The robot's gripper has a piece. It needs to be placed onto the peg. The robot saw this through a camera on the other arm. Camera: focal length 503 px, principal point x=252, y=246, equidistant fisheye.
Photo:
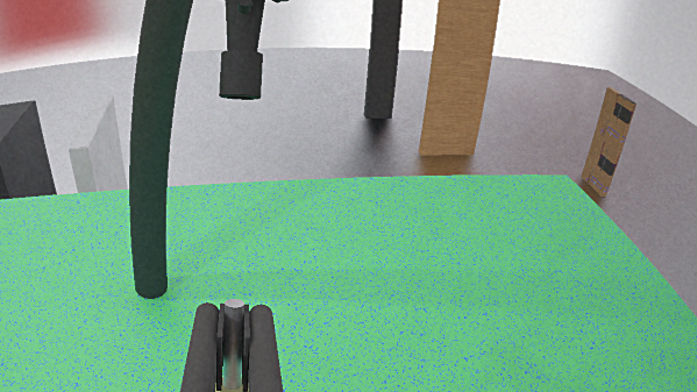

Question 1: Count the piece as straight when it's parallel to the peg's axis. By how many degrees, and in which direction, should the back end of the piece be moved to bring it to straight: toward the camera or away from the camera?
8.6°, toward the camera
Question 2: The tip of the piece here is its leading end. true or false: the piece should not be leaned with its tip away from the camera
false
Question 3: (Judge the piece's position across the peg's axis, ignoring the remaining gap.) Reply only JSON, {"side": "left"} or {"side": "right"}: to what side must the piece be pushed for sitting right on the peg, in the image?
{"side": "right"}
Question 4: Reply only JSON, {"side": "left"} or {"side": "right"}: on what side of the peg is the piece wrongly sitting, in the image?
{"side": "left"}
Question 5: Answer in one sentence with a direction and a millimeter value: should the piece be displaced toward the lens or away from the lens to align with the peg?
It should be displaced 2 mm away from the lens.
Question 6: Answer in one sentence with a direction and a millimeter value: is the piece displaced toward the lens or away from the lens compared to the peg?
It is displaced 2 mm toward the lens.
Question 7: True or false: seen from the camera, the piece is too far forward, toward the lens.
True
